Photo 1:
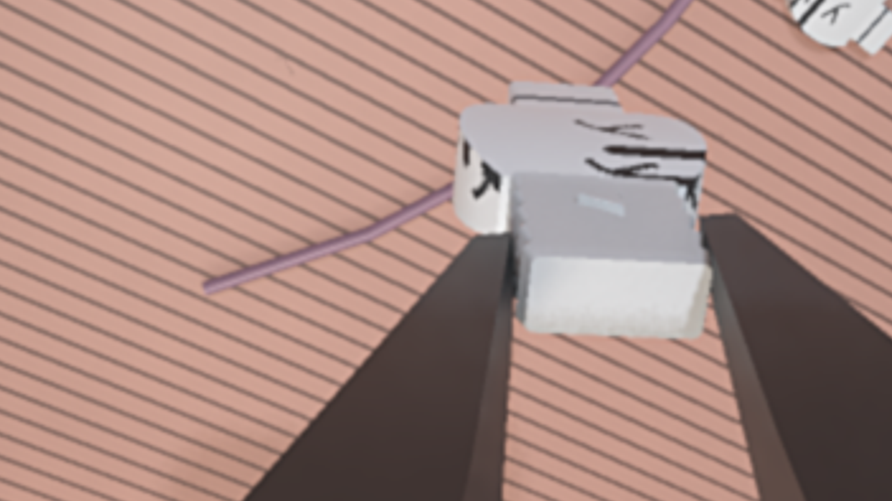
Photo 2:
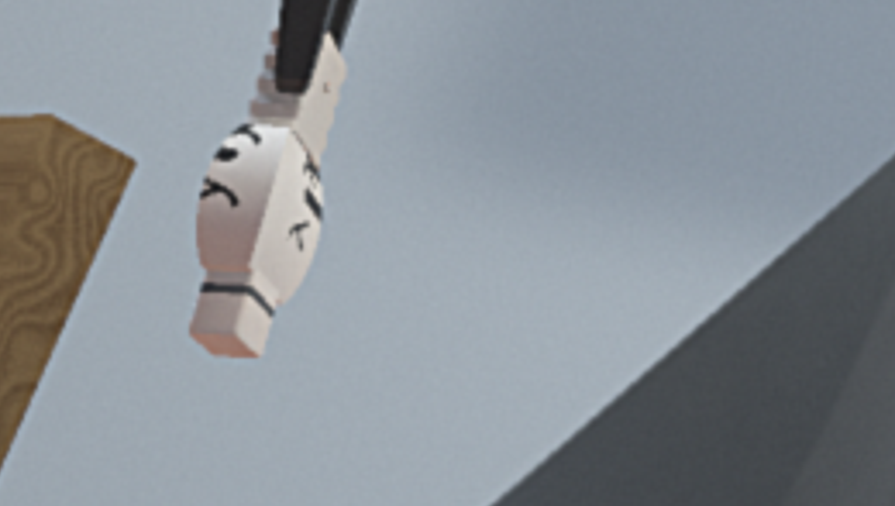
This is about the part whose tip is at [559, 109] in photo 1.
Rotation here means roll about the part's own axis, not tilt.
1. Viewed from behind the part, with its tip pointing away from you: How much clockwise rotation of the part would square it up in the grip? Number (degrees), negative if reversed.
-11
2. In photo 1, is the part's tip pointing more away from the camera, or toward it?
Away
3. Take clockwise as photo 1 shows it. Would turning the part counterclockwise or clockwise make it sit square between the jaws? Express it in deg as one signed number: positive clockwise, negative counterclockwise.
-11
